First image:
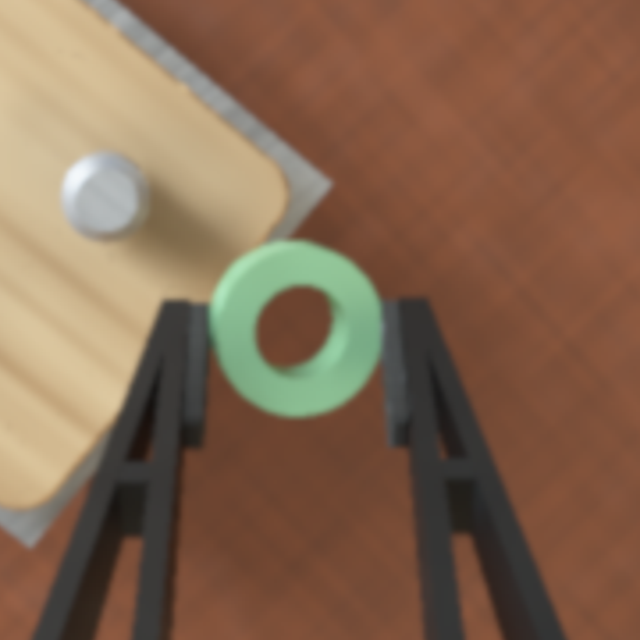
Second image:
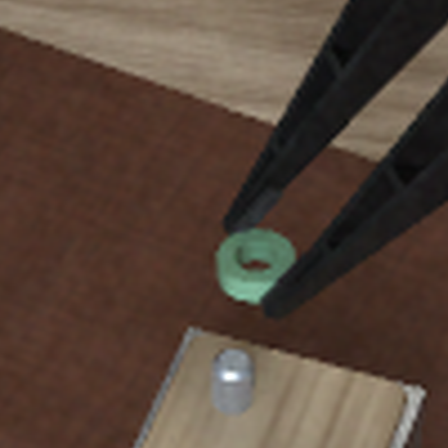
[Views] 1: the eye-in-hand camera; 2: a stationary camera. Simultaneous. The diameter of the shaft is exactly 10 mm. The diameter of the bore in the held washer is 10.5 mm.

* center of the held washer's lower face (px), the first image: [288, 322]
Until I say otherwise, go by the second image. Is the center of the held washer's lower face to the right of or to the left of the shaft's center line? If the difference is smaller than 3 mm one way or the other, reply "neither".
right
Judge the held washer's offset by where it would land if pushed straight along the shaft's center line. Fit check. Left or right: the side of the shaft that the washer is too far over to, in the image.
Right
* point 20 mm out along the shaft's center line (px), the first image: [105, 215]
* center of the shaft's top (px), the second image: [233, 360]
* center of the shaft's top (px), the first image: [106, 200]
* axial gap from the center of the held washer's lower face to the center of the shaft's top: 3 mm
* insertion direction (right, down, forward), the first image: [-0.13, -0.06, 0.99]
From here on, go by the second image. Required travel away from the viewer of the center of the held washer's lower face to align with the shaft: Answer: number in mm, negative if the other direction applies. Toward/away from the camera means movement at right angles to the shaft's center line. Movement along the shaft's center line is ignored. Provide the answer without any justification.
-24
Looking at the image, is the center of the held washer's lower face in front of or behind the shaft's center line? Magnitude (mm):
behind, 24 mm
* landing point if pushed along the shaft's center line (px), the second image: [256, 284]
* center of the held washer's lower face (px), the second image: [256, 275]
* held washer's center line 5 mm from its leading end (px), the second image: [256, 260]
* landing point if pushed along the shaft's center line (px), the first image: [285, 317]
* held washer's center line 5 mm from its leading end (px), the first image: [298, 329]
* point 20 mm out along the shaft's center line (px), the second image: [234, 305]
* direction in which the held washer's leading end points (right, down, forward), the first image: [-0.21, -0.05, 0.98]
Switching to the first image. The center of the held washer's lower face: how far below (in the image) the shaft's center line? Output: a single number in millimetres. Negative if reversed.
+14
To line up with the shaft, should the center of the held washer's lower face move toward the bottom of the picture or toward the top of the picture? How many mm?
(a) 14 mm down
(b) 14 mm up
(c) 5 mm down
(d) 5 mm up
b
